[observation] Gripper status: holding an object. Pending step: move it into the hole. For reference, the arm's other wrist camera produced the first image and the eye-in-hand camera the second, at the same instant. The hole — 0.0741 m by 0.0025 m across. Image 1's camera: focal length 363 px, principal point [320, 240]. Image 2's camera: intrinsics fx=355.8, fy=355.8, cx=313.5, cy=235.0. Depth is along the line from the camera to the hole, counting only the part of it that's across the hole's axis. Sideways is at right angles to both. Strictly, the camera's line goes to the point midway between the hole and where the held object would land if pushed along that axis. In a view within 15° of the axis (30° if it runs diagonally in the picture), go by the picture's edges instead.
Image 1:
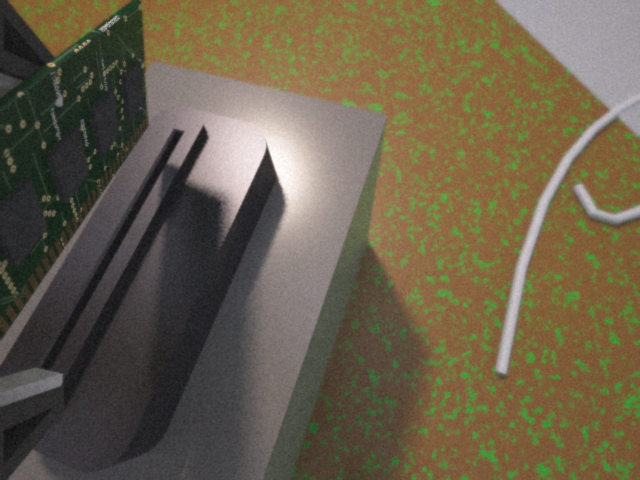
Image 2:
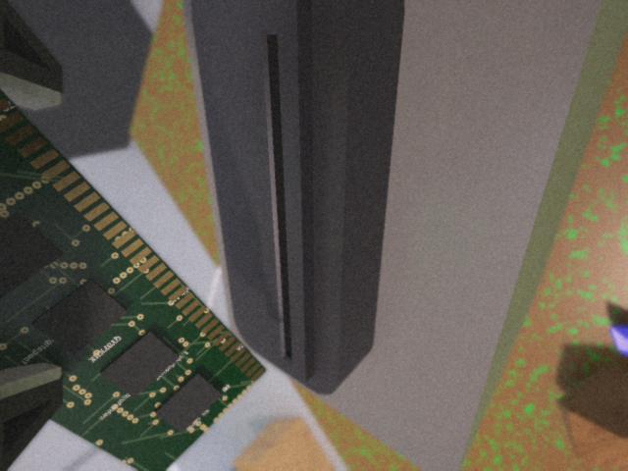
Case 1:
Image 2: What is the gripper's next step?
Tilt the object's rear end 14 degrees toward the top of the picture and 25 degrees to the near side, pivoting on its leading end. Turn it 14 degrees clockwise, as seen from its rear end. Shift the object 0.006 m toward the bottom of the picture and 0.006 m to the near side. Then guide it straight in.
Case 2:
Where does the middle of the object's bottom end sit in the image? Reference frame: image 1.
[79, 220]
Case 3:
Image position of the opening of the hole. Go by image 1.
[115, 242]
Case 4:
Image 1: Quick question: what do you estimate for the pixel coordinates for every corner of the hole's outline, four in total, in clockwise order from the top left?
[173, 132], [180, 134], [40, 382], [32, 378]
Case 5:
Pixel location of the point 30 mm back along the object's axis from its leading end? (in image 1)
[40, 79]
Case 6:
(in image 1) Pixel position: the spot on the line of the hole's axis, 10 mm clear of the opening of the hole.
[90, 227]
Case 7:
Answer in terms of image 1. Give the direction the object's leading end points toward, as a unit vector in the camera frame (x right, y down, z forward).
[-0.29, 0.64, 0.72]
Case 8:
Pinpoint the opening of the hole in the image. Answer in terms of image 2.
[280, 232]
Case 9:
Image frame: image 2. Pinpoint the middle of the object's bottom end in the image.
[160, 257]
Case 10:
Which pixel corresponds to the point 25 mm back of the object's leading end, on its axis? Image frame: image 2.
[30, 358]
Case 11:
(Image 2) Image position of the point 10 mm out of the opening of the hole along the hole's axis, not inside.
[244, 251]
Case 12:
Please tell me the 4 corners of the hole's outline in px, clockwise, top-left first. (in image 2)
[264, 39], [274, 38], [290, 359], [283, 355]
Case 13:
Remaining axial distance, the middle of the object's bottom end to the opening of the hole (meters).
0.023 m
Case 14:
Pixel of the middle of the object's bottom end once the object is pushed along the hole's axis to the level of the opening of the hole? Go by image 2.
[253, 216]
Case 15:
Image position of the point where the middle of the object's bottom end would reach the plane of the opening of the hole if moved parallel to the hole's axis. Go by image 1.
[138, 256]
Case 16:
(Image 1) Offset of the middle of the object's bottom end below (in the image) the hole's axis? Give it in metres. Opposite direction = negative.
0.000
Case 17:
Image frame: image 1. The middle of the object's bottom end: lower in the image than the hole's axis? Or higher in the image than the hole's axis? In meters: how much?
0.000 m
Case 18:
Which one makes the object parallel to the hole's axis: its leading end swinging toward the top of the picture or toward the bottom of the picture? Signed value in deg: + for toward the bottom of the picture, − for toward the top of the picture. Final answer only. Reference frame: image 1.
-28
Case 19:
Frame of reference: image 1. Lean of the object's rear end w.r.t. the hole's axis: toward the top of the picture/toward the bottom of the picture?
Up
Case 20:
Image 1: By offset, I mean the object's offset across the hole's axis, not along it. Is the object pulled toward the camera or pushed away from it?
pulled
